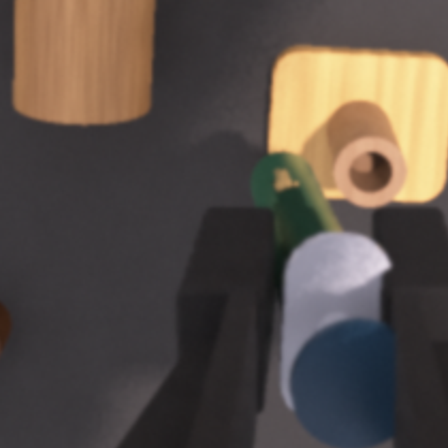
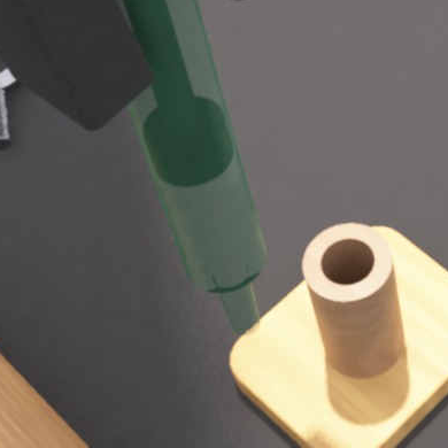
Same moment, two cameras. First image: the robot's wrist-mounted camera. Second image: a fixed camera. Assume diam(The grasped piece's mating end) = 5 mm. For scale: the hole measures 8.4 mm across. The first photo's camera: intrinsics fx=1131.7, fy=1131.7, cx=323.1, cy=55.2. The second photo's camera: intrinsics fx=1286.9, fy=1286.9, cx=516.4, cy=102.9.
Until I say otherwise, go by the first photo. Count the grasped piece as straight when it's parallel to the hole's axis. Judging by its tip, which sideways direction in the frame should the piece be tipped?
Right
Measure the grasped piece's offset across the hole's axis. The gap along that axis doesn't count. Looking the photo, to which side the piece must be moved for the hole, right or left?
Right
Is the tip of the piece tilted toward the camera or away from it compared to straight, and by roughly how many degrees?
Away from the camera, 4°
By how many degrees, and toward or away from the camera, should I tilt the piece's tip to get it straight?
4 degrees, toward the camera.
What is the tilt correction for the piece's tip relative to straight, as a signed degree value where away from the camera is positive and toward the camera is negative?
-4°
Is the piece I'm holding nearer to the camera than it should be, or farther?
It's nearer than it should be.
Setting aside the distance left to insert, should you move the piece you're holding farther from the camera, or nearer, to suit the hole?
Farther
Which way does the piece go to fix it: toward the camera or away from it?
Away from the camera, 6.0 mm.
